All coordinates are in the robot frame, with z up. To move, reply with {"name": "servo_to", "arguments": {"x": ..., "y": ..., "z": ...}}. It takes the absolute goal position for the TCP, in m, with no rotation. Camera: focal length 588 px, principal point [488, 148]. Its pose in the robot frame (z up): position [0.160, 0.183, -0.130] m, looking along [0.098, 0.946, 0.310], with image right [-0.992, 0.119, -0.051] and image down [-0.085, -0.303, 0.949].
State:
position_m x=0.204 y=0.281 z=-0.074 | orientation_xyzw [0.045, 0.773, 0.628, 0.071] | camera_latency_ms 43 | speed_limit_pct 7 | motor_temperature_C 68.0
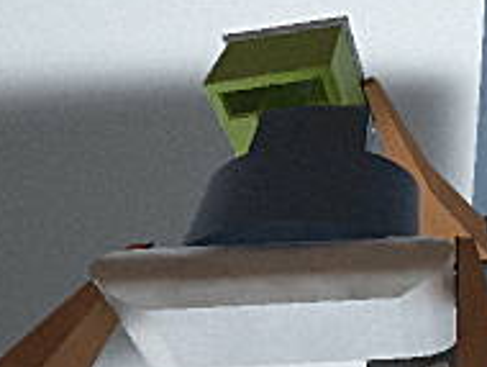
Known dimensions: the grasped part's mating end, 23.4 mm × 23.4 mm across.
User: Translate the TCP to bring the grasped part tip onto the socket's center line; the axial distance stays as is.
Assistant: {"name": "servo_to", "arguments": {"x": 0.214, "y": 0.279, "z": -0.073}}
